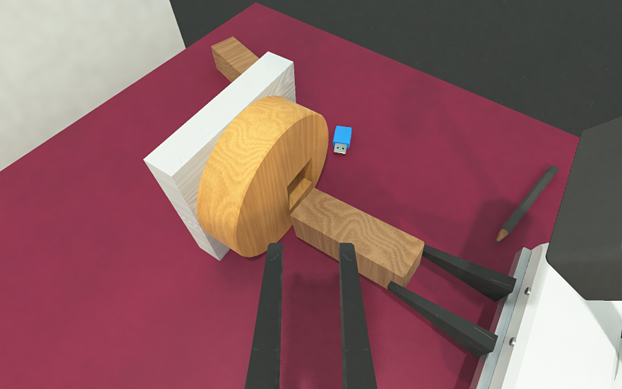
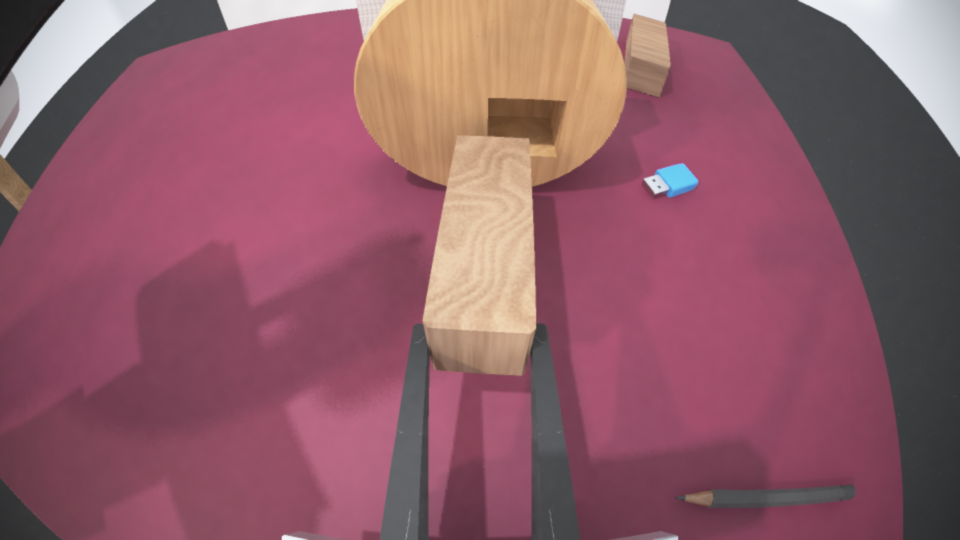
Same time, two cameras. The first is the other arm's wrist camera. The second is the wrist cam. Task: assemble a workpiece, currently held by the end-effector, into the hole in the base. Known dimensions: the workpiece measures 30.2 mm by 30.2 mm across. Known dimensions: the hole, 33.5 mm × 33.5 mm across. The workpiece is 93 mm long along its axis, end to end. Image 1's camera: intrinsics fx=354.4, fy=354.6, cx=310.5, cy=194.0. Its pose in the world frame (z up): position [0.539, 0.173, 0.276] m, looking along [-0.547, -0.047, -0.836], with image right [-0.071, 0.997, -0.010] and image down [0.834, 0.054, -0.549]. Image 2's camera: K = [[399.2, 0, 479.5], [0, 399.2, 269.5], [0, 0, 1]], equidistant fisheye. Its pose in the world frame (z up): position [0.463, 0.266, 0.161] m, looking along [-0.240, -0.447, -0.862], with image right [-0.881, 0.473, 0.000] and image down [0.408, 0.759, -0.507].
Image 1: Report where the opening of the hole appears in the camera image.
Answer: (300, 184)

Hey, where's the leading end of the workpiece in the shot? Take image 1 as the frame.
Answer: (303, 211)

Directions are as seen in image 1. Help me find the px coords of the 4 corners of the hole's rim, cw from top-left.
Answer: (311, 157), (312, 182), (289, 210), (286, 187)

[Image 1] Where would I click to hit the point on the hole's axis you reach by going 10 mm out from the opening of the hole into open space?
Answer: (311, 190)

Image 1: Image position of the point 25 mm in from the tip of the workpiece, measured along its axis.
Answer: (329, 225)

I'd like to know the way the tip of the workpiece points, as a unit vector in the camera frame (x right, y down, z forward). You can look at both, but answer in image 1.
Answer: [-0.80, -0.40, 0.45]

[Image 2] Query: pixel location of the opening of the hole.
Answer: (524, 128)

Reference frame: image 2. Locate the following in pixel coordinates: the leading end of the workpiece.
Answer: (492, 163)

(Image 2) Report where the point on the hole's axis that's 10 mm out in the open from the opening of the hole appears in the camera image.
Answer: (526, 143)

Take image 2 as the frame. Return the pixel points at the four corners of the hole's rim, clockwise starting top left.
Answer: (488, 97), (566, 101), (556, 156), (487, 154)

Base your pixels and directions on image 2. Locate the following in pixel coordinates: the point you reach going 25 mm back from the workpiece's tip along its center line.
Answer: (489, 200)

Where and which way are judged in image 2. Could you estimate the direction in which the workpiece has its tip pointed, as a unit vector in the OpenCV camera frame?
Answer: [0.06, -0.78, 0.62]

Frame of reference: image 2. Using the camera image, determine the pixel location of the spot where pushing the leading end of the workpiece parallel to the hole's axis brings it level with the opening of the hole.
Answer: (492, 145)

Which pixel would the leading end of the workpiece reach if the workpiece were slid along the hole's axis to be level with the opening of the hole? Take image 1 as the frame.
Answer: (290, 204)

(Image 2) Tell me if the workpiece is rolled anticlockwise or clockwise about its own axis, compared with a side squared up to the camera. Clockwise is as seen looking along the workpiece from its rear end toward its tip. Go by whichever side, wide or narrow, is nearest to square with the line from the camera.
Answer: anticlockwise

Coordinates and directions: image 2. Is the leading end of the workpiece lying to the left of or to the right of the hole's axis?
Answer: left

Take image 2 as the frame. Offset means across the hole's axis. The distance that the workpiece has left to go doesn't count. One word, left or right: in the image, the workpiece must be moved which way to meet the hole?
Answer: right

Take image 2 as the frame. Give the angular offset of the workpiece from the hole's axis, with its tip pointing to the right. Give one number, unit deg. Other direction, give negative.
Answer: 2.1

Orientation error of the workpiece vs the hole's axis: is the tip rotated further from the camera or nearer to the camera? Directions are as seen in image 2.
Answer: further

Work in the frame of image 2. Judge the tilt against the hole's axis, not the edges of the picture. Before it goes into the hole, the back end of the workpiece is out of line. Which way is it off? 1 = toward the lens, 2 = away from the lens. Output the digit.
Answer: 1

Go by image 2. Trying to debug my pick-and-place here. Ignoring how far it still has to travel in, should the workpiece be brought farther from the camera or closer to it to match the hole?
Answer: Closer

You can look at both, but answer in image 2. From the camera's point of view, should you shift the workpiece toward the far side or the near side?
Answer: The near side

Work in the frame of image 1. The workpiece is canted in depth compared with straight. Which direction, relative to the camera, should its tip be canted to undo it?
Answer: Toward the camera

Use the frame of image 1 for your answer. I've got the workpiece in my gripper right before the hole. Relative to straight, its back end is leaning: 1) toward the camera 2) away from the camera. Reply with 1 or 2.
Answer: 1

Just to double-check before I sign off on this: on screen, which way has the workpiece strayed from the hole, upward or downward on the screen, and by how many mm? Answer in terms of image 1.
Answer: Downward, 17.6 mm

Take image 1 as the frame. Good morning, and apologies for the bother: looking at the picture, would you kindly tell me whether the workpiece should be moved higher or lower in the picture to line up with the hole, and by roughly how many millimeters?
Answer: Higher, by 17.6 mm
